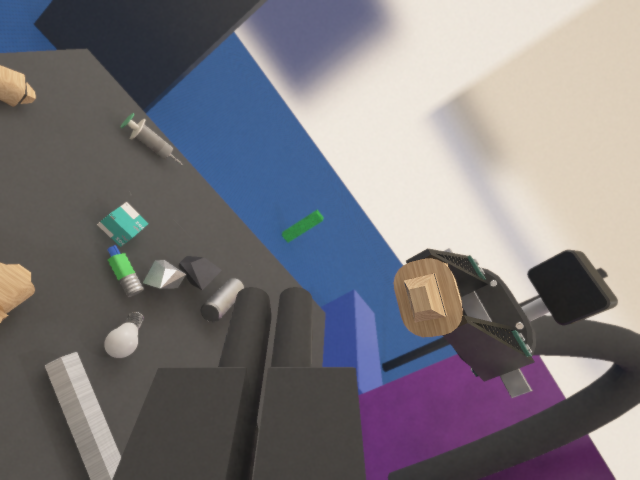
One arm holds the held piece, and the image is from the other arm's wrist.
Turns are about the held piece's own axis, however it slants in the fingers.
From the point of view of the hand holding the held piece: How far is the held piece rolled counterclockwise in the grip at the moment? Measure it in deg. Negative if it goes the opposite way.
14
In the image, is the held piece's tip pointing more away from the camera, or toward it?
Toward
